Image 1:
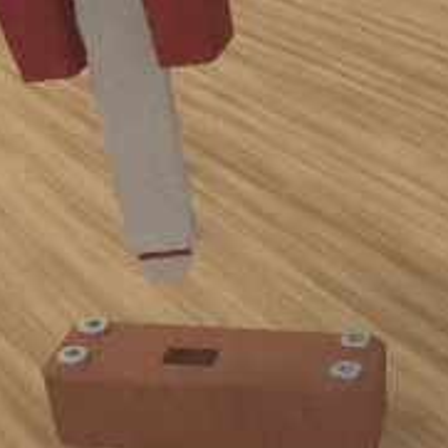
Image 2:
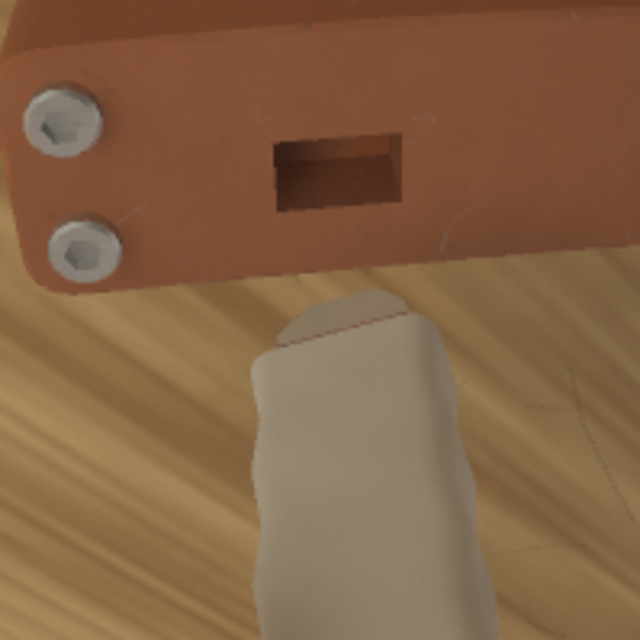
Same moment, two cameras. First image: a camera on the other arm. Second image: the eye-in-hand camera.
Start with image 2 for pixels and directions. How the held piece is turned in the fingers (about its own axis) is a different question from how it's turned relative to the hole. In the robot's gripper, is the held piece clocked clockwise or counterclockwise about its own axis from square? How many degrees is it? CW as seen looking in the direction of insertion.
Counterclockwise, 14.7°

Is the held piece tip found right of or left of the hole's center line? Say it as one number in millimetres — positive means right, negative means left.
-1.2

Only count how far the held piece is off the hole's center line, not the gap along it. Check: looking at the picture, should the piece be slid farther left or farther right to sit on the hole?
Farther right

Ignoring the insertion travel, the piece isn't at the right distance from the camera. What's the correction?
Bring it closer to the camera.

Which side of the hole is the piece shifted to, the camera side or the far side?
The far side, 1.5 mm.

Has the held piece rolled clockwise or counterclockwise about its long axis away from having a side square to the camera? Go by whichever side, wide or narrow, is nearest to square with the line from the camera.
Counterclockwise

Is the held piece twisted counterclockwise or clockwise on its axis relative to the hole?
Counterclockwise

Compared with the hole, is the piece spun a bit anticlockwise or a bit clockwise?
anticlockwise
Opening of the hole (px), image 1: [190, 356]
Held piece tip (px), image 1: [171, 278]
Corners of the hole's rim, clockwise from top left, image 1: [168, 346], [221, 349], [213, 366], [159, 363]
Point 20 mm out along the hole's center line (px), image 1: [176, 255]
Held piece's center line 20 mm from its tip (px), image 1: [148, 166]
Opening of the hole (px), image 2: [338, 172]
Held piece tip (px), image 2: [348, 312]
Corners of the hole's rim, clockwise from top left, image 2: [272, 142], [401, 132], [402, 201], [277, 212]
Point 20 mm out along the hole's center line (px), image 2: [368, 325]
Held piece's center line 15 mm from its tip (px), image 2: [363, 460]
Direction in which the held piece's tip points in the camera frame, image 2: [-0.09, -0.63, 0.77]
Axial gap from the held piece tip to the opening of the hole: 16.3 mm
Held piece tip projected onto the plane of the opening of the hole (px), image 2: [326, 191]
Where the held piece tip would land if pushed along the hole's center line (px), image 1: [183, 360]

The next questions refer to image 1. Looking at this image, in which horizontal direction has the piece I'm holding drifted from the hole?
To the left.
